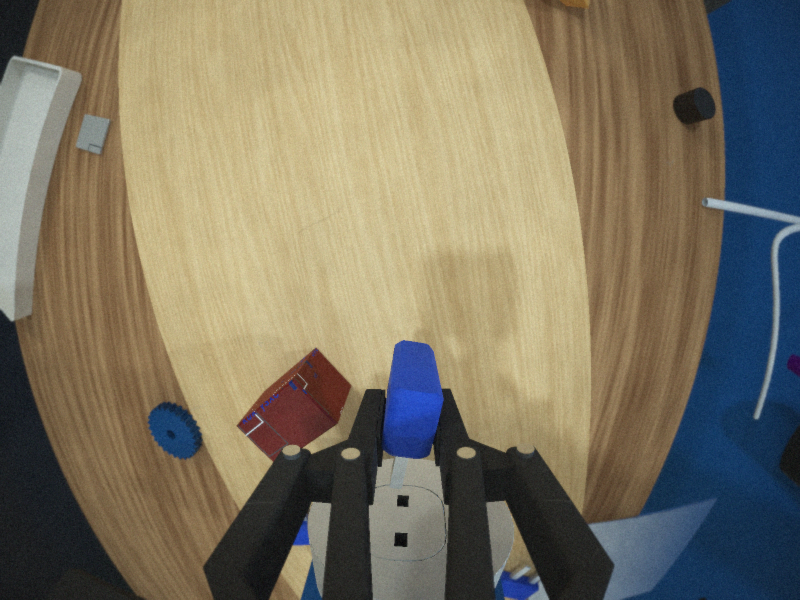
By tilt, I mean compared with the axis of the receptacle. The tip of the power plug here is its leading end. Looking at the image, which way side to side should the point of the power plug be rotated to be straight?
Right

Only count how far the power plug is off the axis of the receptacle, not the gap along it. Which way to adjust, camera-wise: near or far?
Near.

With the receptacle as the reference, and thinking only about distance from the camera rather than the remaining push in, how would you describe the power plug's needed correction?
Closer to the camera

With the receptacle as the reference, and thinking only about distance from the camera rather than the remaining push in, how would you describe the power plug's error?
Further from the camera than the target

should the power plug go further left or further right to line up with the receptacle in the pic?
further right
